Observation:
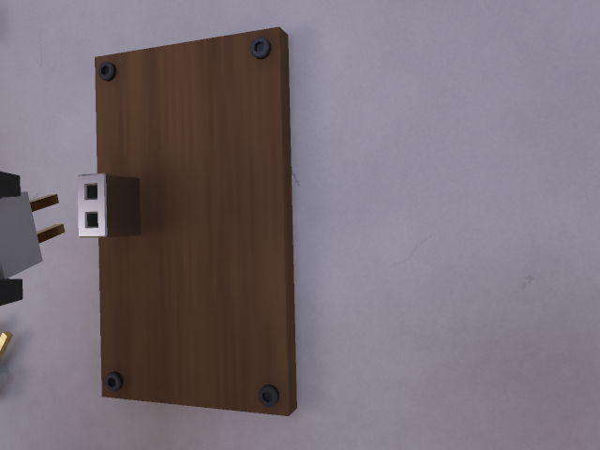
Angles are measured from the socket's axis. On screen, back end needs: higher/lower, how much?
Higher, 14°

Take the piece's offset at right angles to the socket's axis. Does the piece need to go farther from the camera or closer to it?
Closer to the camera, by 2 mm.

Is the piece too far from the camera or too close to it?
Too far from the camera, by 2 mm.

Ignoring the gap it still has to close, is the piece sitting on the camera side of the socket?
No

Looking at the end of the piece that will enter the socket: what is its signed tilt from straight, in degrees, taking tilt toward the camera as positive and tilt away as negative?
-10°

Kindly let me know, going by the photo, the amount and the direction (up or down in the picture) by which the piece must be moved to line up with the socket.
Up, 2 mm
